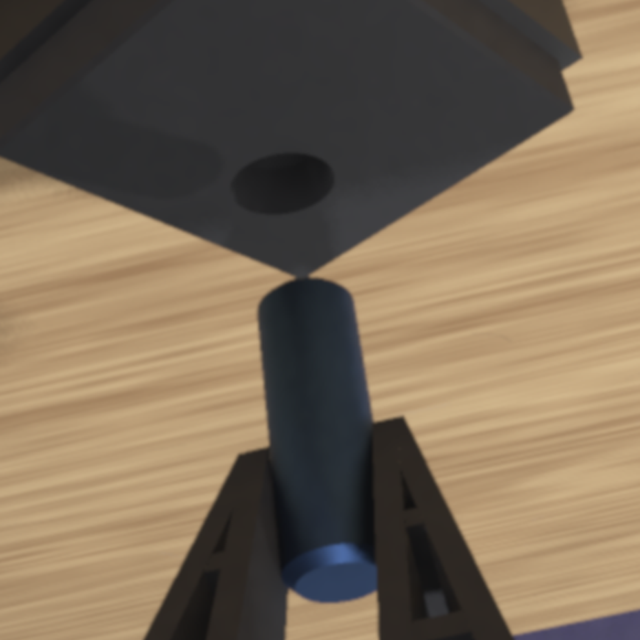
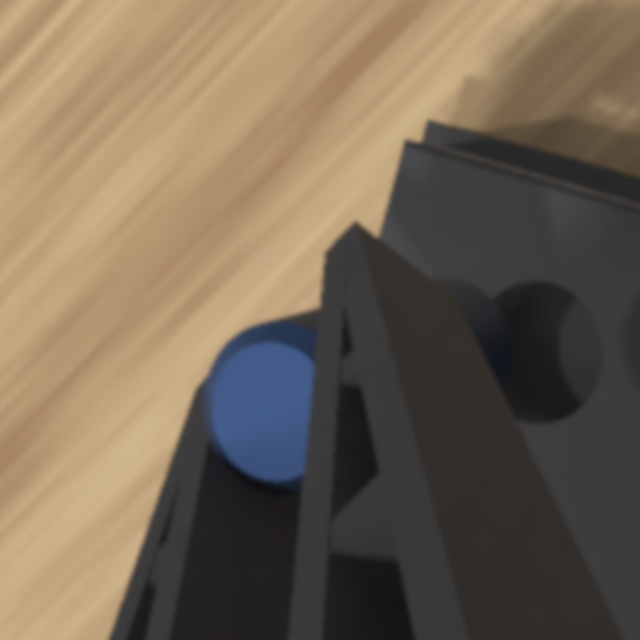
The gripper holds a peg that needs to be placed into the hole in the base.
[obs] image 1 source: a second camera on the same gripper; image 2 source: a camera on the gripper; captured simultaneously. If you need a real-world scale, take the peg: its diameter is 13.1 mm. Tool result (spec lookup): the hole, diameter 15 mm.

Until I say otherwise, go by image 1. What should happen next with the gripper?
Swing the peg's rear end 8.8 degrees further from the camera, pivoting on its tip. Shift the peg 0.0015 m nearer to the camera. Then guide it straight in.
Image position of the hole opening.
(282, 184)
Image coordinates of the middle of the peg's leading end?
(304, 300)
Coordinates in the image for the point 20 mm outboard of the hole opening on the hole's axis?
(302, 307)
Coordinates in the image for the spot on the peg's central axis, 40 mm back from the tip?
(340, 581)
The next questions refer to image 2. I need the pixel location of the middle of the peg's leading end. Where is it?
(450, 343)
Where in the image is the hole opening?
(536, 352)
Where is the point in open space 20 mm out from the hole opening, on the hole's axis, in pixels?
(454, 354)
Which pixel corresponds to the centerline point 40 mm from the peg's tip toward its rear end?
(273, 410)
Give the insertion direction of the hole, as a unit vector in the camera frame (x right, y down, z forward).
[0.49, 0.16, 0.86]
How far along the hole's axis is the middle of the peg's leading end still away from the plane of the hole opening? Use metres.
0.0182 m
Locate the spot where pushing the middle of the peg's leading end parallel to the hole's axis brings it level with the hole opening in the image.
(525, 342)
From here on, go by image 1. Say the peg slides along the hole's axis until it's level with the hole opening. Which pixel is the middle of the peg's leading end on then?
(286, 190)
